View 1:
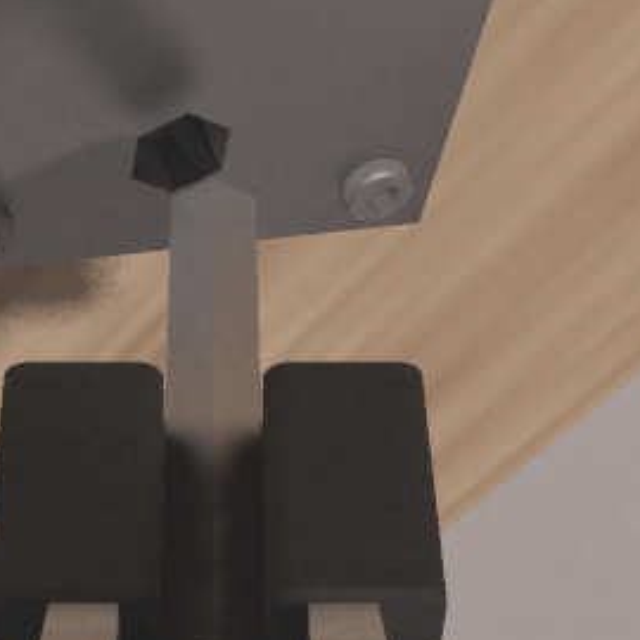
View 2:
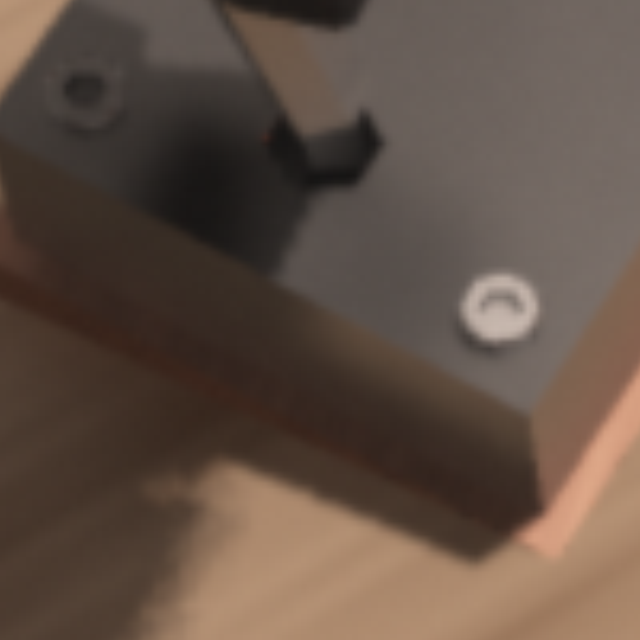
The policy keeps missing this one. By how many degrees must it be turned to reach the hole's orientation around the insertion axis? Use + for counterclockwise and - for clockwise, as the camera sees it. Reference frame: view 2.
-9°
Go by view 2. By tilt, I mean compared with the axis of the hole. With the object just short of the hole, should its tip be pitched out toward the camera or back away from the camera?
Back away from the camera
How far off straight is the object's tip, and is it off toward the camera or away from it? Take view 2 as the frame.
12°, toward the camera
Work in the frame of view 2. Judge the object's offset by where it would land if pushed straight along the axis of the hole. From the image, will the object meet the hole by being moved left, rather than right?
Yes
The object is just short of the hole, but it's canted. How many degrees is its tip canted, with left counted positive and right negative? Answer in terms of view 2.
-12°
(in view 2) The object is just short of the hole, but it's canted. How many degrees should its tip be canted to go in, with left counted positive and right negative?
+12°
